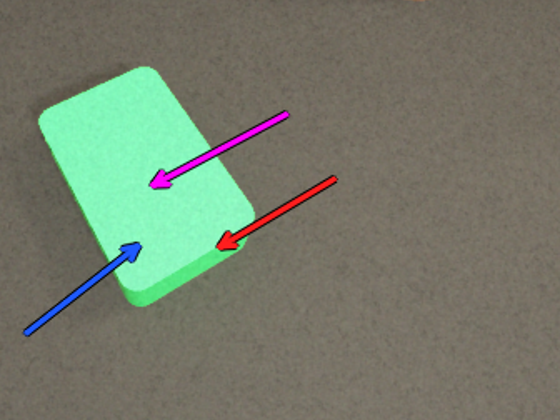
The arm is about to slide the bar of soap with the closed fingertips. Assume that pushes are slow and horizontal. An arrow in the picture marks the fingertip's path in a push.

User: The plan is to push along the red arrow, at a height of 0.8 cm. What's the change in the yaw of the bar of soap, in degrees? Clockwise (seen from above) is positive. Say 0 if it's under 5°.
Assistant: 19
